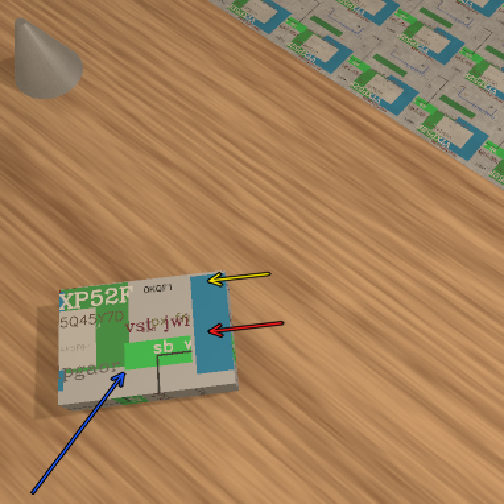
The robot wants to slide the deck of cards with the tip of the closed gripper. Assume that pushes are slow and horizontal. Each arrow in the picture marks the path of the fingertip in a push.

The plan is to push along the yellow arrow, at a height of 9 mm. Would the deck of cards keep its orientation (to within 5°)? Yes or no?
No
